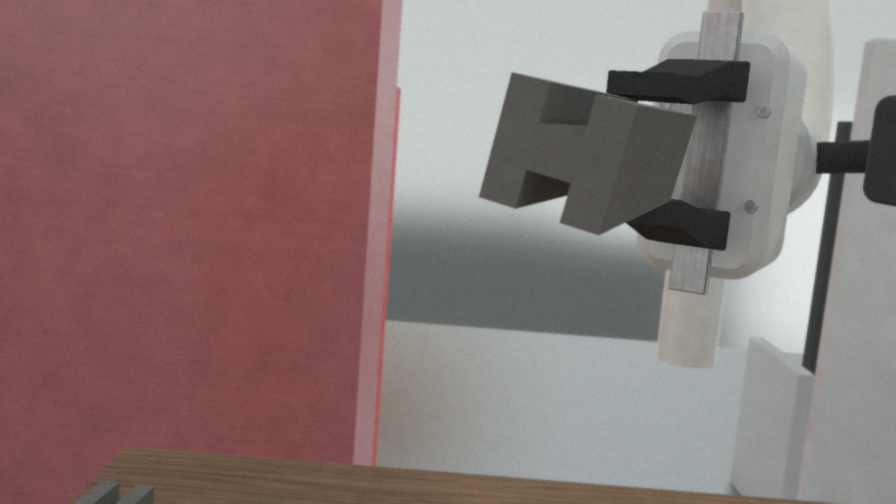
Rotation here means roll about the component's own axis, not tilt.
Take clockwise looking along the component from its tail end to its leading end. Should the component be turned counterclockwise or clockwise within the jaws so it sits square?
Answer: clockwise
